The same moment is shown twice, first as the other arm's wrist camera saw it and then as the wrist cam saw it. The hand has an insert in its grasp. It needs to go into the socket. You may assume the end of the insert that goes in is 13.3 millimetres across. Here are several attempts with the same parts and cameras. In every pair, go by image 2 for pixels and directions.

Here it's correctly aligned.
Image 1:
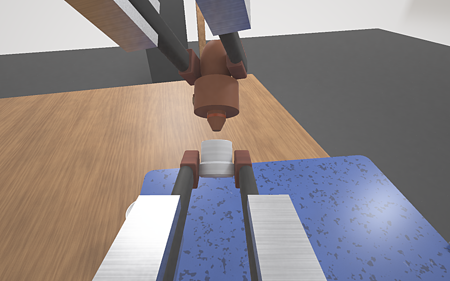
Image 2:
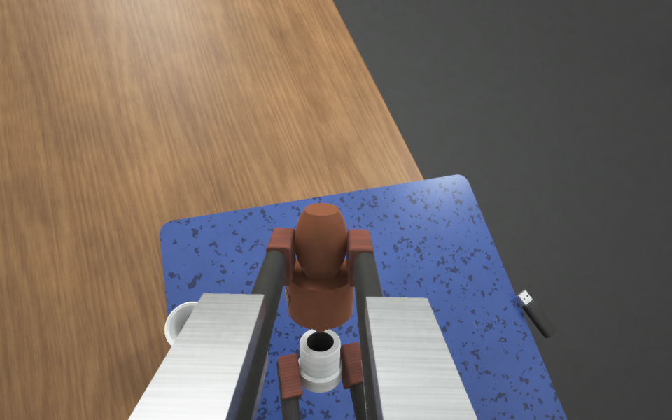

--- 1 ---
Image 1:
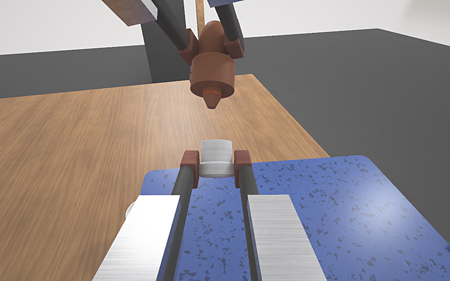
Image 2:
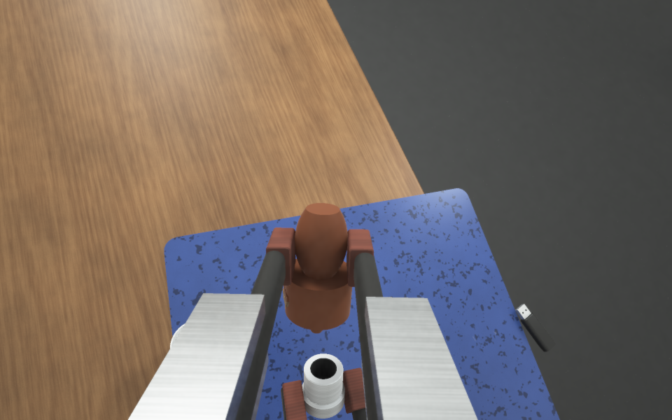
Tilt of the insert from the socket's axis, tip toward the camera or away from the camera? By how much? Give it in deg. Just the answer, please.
1 deg toward
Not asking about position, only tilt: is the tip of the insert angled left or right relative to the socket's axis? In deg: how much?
2 deg left
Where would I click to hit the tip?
[316, 329]
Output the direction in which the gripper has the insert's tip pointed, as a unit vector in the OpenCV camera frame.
[-0.06, 0.94, 0.35]
